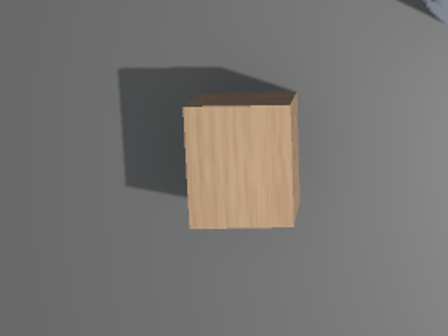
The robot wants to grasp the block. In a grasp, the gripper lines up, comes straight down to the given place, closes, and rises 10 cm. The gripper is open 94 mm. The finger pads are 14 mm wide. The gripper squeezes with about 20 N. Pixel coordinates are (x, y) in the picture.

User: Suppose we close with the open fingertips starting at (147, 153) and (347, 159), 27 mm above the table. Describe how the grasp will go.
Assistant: It's held firmly, and lifts cleanly.
